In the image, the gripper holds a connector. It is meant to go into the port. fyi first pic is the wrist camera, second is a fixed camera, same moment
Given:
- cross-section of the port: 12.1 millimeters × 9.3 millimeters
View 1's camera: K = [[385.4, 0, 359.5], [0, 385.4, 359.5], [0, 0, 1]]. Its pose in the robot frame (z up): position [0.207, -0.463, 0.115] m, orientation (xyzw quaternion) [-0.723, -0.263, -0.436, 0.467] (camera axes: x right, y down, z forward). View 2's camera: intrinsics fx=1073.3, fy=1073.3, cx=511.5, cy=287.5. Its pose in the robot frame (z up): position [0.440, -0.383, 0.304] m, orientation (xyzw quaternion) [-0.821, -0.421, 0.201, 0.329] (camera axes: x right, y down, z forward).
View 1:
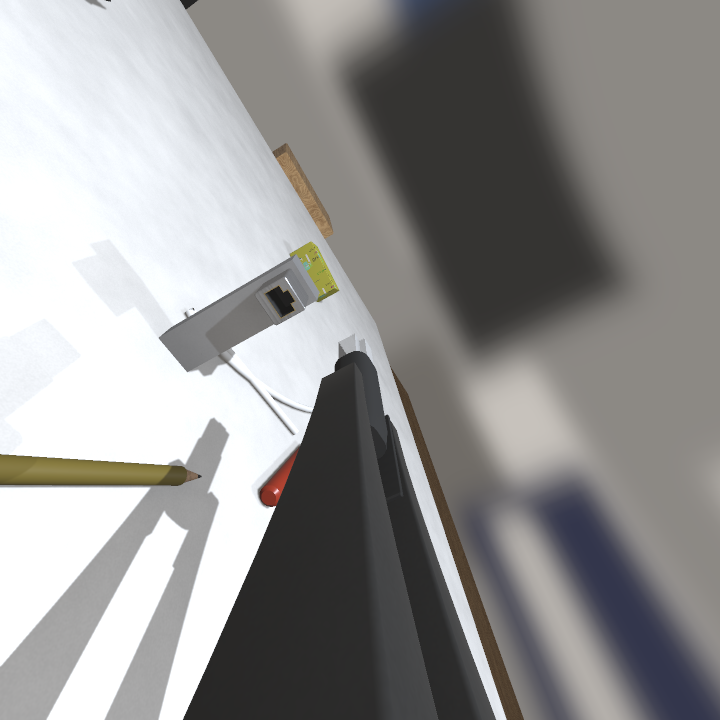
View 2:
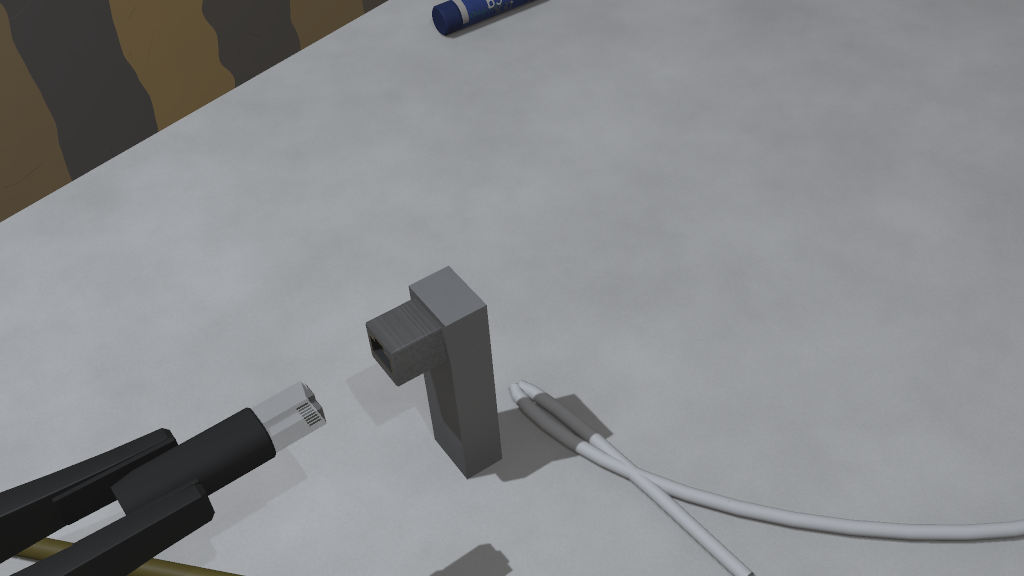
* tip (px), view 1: [354, 350]
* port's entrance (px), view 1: [279, 302]
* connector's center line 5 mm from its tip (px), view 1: [355, 356]
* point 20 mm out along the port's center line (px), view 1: [271, 317]
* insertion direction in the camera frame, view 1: [-0.03, -0.43, 0.90]
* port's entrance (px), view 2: [381, 355]
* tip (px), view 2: [313, 401]
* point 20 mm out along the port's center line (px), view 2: [321, 385]
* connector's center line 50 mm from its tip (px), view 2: [134, 504]
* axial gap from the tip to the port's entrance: 29.7 mm
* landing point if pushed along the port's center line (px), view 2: [411, 350]
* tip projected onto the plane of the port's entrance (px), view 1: [353, 322]
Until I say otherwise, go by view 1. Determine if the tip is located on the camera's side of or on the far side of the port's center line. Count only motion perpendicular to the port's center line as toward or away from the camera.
far side
